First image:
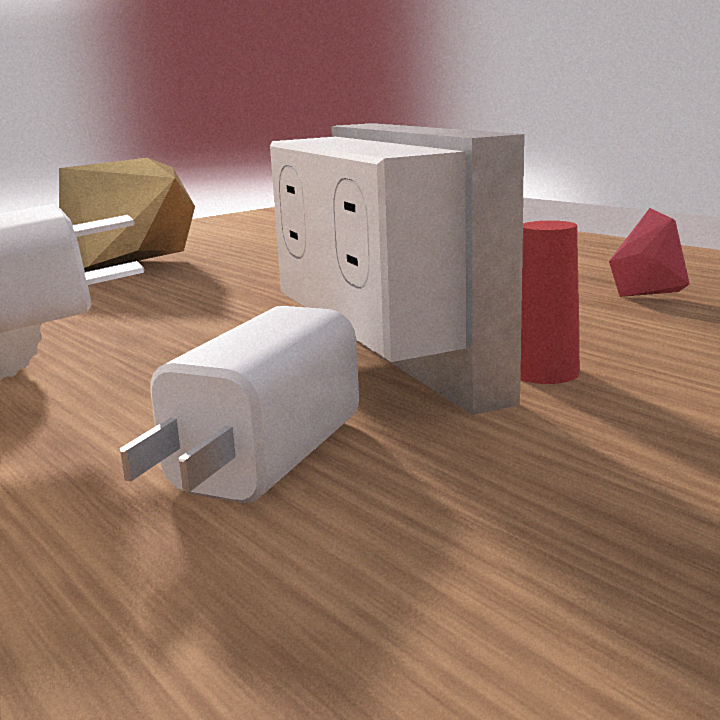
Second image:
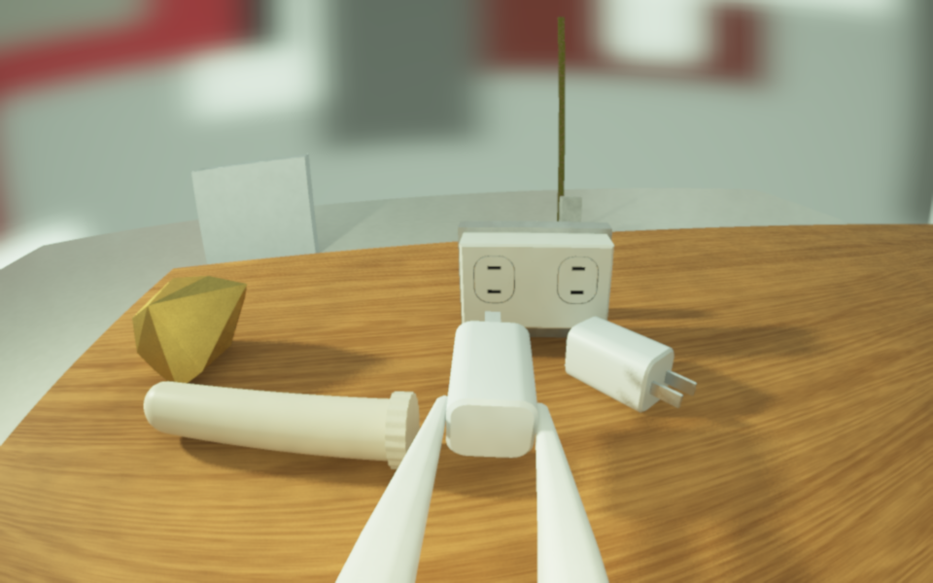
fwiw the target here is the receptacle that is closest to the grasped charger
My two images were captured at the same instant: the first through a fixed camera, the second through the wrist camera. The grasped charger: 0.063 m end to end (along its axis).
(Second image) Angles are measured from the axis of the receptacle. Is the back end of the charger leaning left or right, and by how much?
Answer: Right, 3°
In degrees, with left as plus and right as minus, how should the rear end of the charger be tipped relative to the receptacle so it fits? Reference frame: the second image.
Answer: +3°
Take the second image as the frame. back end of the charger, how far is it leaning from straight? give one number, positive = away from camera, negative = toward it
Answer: +5°
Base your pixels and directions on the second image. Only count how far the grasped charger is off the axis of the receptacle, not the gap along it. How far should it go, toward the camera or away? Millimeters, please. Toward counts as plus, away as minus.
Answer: +4 mm
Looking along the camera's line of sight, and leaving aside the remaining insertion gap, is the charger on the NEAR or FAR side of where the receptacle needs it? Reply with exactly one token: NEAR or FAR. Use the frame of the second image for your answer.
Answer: FAR
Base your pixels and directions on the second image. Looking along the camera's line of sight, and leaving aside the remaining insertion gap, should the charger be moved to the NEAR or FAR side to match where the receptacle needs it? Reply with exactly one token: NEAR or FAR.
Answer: NEAR
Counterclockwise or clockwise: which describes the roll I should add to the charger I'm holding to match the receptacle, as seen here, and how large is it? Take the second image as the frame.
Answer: Counterclockwise, 4°.
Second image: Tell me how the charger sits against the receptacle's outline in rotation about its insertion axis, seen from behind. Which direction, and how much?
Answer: Clockwise, 4 degrees
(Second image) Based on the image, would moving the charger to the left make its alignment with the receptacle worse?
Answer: No
